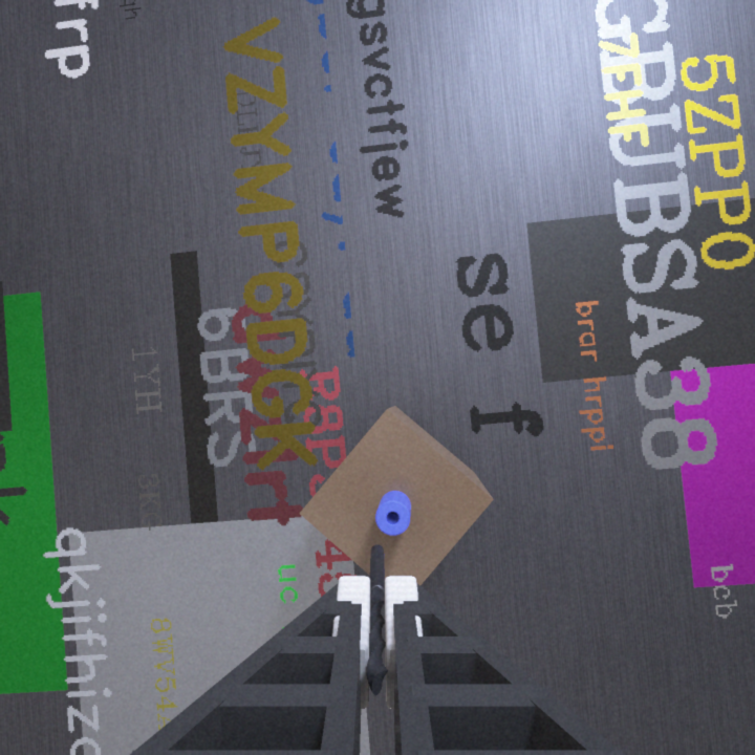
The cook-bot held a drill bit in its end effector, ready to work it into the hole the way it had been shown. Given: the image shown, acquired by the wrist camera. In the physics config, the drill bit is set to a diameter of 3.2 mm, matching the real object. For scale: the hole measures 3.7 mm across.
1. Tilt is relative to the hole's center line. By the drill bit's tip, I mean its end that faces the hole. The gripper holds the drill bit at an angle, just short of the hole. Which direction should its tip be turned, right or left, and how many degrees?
Right, 4 degrees
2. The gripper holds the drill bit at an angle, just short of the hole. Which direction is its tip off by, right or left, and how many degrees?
Left, 4 degrees
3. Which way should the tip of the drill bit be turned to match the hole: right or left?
Right
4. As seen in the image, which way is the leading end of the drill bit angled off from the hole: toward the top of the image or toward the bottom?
top
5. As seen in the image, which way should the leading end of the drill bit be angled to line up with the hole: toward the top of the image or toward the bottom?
bottom
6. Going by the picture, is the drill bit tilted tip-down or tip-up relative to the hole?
tip-up
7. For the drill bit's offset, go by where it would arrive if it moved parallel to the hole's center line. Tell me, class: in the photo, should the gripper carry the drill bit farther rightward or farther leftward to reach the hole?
It should carry it farther rightward.
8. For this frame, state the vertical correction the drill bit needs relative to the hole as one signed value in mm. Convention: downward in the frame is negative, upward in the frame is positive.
+2.4 mm
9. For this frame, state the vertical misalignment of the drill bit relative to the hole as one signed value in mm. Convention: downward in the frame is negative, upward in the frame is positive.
-2.4 mm
